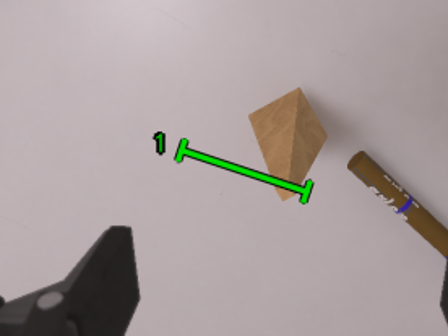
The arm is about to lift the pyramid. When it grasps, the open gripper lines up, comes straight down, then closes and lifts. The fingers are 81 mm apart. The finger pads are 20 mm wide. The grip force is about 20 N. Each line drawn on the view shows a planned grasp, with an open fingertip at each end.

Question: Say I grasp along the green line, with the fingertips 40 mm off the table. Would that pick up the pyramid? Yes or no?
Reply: No
